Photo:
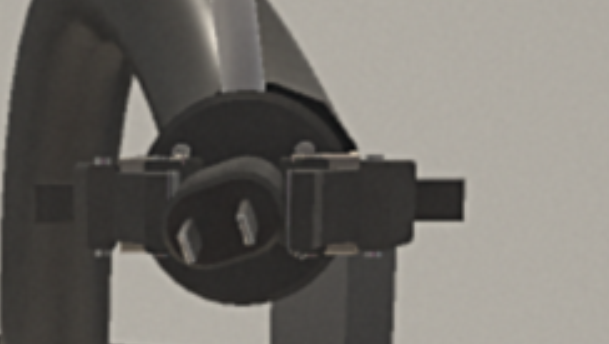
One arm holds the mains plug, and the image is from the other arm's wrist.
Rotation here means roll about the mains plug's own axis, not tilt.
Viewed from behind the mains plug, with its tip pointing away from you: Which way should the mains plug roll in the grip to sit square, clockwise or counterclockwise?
Counterclockwise

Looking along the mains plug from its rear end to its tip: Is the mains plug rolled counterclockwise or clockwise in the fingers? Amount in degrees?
Clockwise, 18°
